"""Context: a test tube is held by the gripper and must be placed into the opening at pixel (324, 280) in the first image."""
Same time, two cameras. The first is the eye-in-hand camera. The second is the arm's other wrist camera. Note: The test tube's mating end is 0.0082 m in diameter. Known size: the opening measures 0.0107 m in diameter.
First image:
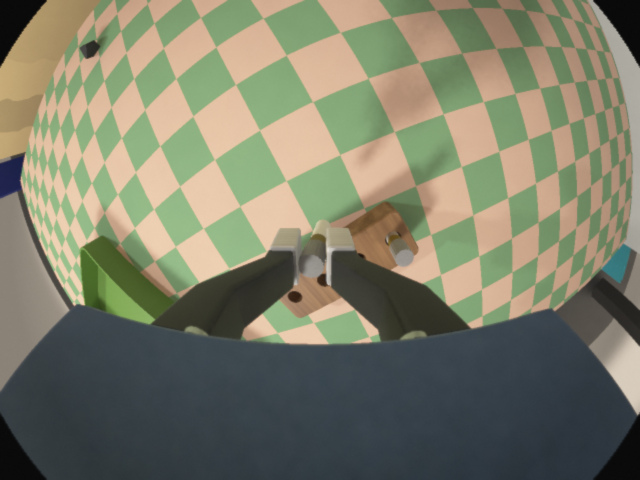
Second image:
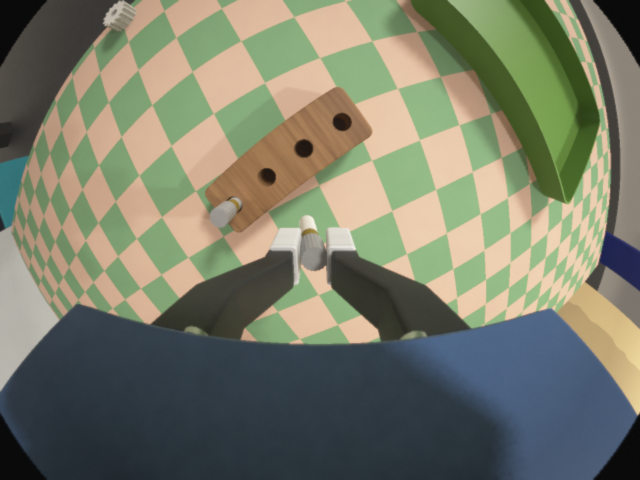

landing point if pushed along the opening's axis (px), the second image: (306, 218)
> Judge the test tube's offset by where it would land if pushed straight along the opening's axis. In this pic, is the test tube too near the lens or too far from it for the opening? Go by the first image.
Too near
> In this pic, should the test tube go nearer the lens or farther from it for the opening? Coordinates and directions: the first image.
Farther
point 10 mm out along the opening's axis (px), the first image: (324, 288)
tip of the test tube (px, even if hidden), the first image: (323, 226)
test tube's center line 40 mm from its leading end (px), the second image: (313, 253)
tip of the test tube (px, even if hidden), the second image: (306, 221)
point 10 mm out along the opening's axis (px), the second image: (303, 148)
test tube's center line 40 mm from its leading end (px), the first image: (312, 259)
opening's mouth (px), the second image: (303, 148)
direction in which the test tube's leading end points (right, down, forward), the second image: [-0.12, -0.38, 0.92]
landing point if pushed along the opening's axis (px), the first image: (323, 222)
